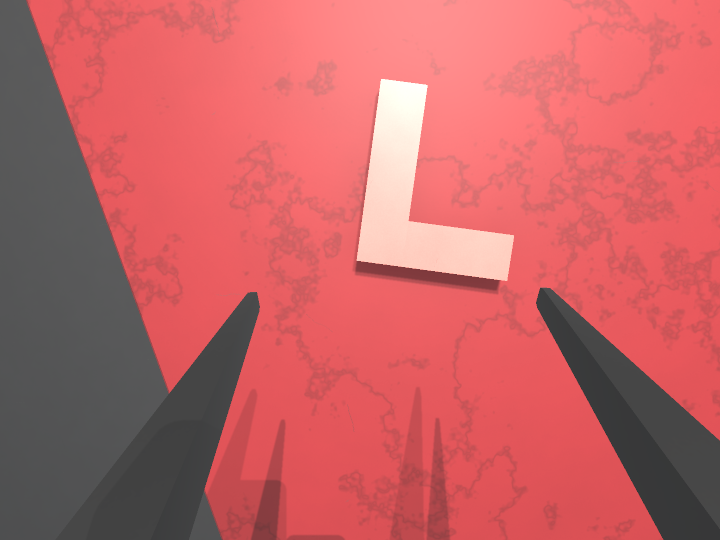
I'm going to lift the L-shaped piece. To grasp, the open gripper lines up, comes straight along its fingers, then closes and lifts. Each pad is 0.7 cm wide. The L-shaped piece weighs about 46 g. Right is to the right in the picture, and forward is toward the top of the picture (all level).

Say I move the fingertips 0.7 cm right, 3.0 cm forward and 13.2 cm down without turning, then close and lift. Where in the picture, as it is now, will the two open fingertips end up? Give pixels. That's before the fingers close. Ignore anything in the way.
[324, 226] and [460, 224]

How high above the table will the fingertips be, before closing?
-1.8 cm

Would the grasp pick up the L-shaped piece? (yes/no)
no

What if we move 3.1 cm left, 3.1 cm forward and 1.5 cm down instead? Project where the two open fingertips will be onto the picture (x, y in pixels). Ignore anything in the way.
[180, 204] and [432, 200]

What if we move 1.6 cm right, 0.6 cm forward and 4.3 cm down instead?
[324, 272] and [532, 269]
